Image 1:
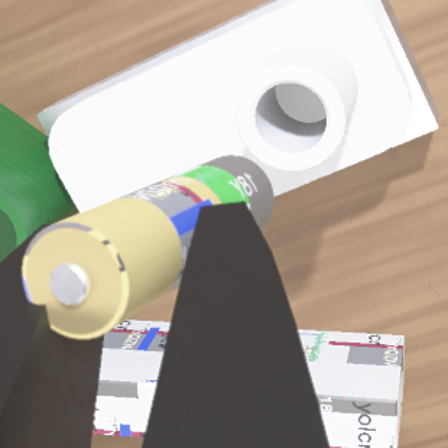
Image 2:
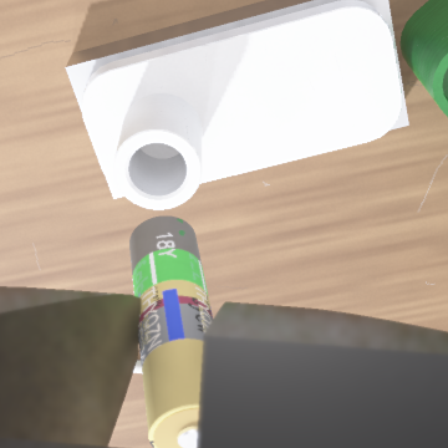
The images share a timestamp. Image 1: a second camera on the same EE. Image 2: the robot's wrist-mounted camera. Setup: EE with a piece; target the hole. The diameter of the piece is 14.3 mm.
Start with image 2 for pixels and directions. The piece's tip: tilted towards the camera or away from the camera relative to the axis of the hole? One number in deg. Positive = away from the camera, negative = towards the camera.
-9
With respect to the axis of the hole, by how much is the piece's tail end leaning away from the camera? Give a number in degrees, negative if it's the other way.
9
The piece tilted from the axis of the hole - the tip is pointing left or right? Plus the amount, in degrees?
Left, 9°
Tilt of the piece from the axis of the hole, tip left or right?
Left
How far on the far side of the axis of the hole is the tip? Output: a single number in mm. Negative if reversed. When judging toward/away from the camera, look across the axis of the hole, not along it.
-2.3
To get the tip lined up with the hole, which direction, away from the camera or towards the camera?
Away
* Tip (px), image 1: (234, 196)
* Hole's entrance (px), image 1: (289, 119)
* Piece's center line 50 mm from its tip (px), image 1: (72, 281)
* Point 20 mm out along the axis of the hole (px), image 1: (271, 148)
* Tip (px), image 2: (162, 241)
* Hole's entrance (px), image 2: (157, 171)
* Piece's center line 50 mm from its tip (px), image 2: (192, 434)
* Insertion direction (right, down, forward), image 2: [-0.01, -0.47, 0.88]
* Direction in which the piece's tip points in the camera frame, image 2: [-0.15, -0.60, 0.78]
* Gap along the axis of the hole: 39.4 mm
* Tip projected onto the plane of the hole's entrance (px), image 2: (169, 164)
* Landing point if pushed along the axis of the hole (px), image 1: (277, 130)
